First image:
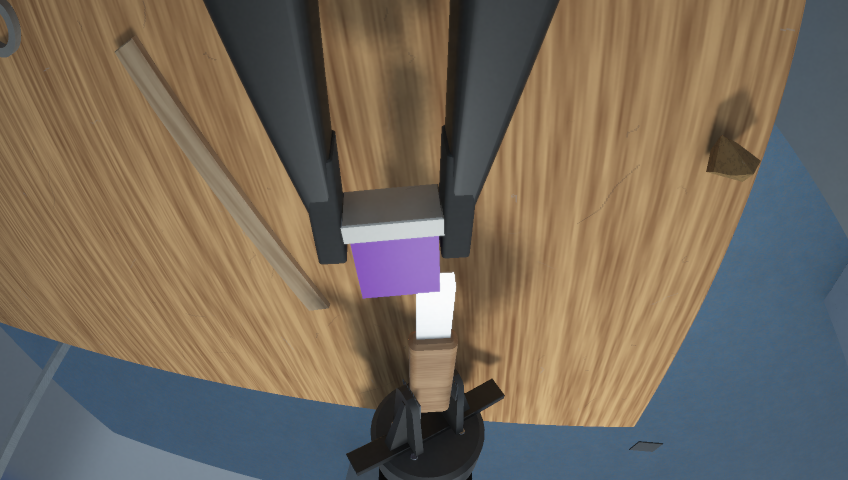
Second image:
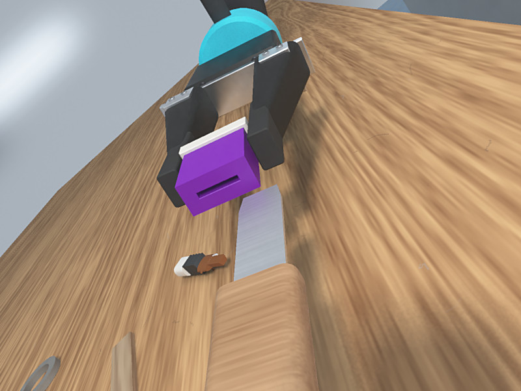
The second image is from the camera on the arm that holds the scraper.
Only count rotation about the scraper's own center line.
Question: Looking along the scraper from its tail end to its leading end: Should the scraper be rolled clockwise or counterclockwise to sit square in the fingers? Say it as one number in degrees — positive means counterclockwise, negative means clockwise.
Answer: -26
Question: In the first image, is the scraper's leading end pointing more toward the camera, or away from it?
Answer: toward
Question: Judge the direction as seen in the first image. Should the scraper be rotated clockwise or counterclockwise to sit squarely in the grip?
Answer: counterclockwise
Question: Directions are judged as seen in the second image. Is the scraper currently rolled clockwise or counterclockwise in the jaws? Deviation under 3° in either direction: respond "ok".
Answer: counterclockwise
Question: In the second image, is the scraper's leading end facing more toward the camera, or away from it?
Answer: away
